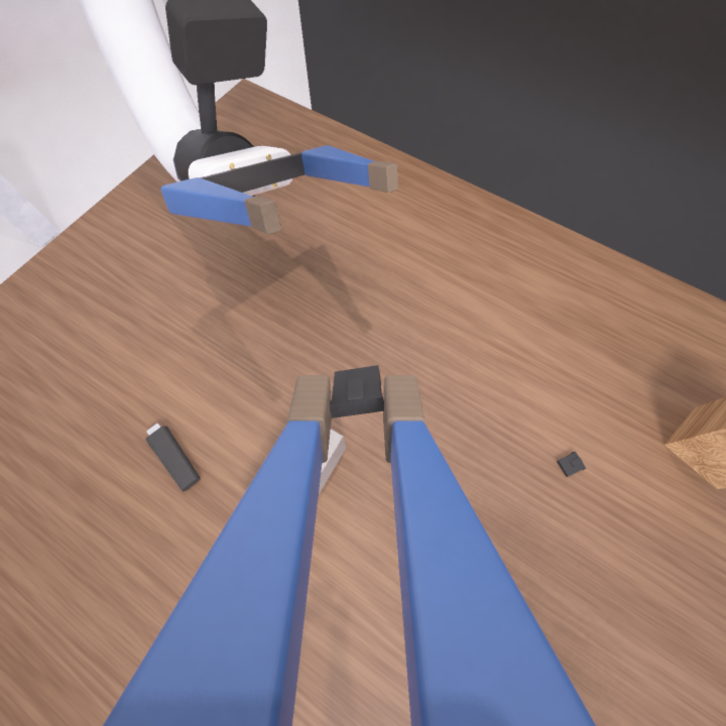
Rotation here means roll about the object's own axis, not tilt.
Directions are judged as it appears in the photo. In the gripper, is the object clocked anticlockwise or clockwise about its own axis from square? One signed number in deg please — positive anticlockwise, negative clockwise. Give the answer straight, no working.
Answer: 10
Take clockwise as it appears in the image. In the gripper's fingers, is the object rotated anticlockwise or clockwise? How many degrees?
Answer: 10° anticlockwise
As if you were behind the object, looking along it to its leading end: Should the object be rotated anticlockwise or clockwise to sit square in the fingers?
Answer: clockwise
